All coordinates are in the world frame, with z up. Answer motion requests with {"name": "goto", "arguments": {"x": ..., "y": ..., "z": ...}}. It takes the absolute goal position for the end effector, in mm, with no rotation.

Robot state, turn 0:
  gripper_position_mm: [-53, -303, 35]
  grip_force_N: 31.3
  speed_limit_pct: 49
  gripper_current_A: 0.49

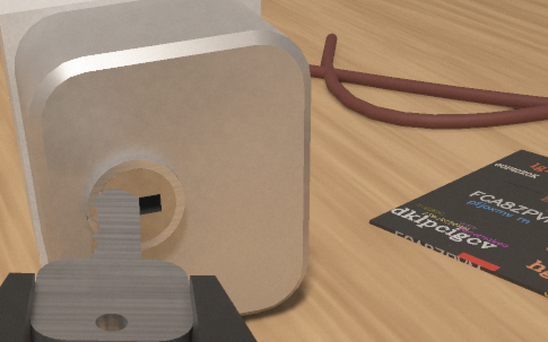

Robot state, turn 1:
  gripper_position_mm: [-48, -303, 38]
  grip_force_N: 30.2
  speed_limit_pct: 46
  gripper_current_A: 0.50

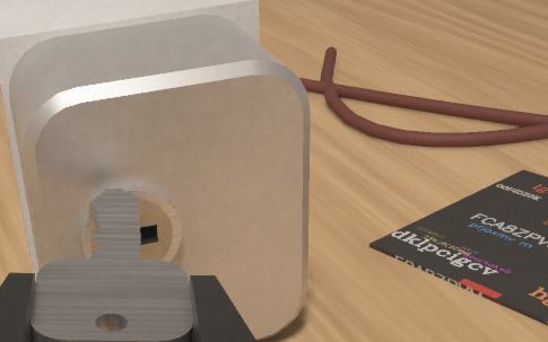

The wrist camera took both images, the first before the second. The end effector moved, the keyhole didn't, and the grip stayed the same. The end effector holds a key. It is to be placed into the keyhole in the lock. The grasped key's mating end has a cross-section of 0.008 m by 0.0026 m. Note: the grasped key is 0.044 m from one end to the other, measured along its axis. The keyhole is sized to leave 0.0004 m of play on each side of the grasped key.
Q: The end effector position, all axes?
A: [-48, -303, 38]

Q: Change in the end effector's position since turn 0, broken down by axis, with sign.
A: [5, 0, 3]
